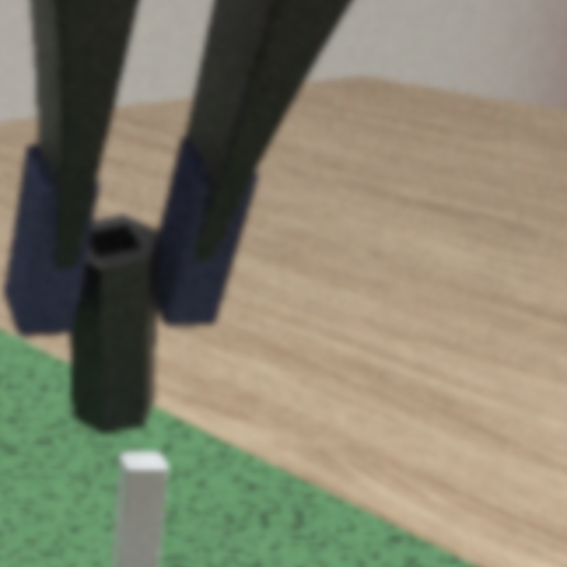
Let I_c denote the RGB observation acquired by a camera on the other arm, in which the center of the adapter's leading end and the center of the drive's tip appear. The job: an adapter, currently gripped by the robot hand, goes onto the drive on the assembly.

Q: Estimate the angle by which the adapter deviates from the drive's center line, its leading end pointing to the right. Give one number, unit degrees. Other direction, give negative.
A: 3
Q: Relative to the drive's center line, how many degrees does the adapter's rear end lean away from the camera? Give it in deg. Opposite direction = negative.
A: -21
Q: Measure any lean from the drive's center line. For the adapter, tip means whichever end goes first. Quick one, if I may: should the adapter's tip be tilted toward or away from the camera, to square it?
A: Toward
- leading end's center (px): [113, 408]
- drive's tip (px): [143, 461]
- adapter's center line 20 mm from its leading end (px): [112, 307]
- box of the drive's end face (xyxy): [119, 452, 169, 469]
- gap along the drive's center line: 9 mm
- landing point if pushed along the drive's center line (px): [109, 460]
